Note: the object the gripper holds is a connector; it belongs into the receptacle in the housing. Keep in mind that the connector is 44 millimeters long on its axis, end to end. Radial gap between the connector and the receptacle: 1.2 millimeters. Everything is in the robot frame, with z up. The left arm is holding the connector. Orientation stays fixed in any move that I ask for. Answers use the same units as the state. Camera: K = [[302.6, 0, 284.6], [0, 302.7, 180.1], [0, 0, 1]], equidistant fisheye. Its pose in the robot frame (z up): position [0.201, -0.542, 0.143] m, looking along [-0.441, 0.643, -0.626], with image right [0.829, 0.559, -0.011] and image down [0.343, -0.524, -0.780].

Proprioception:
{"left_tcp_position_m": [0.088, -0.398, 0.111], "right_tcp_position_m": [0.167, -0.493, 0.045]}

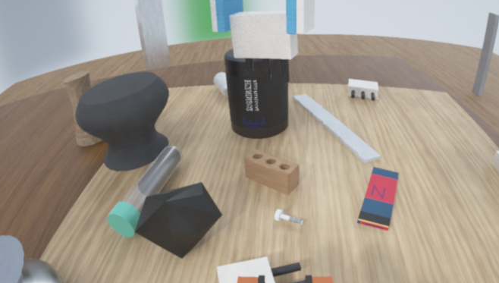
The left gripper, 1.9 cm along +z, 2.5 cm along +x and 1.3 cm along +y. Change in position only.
[0.025, 0.013, 0.019]
